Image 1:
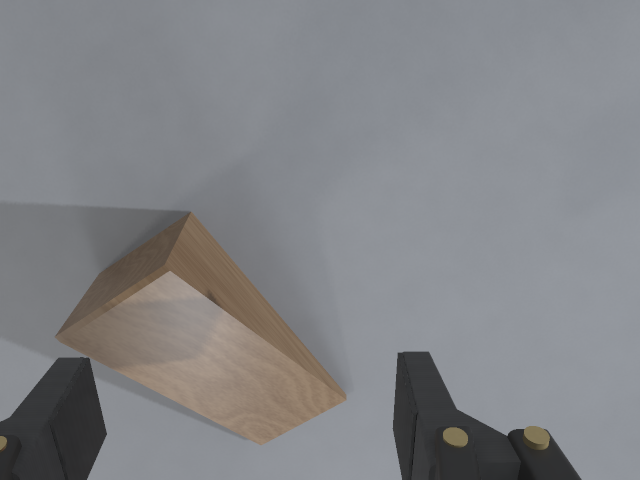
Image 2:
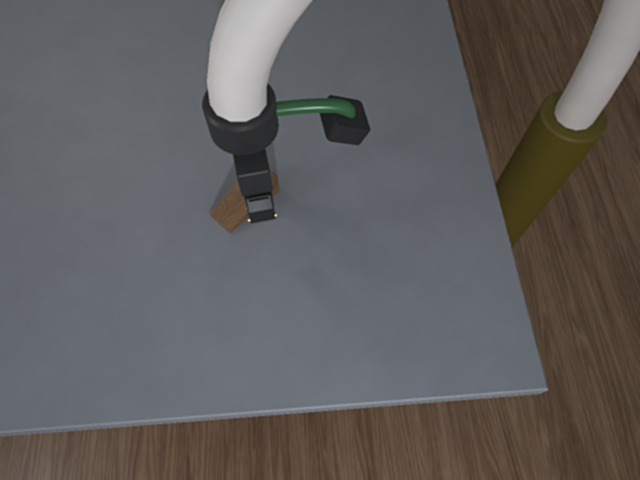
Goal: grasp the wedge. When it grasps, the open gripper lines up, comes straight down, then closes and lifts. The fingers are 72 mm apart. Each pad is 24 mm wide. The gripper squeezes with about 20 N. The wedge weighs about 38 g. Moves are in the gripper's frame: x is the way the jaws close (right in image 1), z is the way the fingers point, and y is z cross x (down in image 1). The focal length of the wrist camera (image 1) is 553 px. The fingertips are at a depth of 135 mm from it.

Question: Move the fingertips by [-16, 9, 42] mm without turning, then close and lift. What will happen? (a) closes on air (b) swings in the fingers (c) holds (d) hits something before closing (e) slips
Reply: c

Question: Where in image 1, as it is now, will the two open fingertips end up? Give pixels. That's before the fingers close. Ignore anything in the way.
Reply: [98, 330] and [324, 326]

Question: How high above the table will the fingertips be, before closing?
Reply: 8 mm

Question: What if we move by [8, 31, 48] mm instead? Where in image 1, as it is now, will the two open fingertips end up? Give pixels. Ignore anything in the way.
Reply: [186, 370] and [394, 367]
